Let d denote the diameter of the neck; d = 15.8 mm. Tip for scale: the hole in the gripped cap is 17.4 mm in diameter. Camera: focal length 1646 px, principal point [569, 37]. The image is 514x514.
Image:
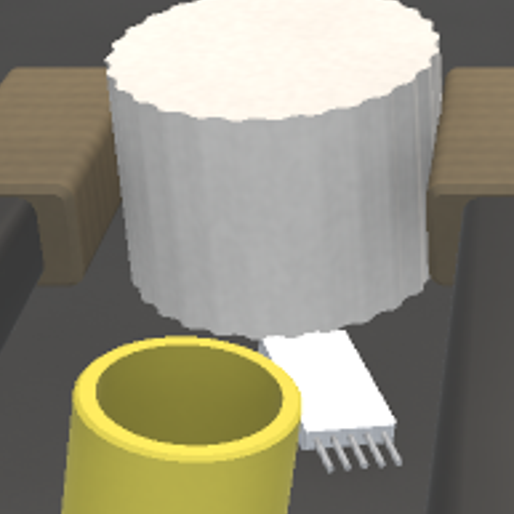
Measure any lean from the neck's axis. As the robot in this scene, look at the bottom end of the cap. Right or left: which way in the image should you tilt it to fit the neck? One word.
left
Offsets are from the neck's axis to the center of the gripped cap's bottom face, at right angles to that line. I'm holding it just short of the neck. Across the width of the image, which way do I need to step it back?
To the left.
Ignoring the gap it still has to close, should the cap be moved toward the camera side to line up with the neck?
Yes
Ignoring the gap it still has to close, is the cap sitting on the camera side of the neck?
No
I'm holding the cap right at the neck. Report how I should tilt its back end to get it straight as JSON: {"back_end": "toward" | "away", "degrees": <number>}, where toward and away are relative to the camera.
{"back_end": "away", "degrees": 4}
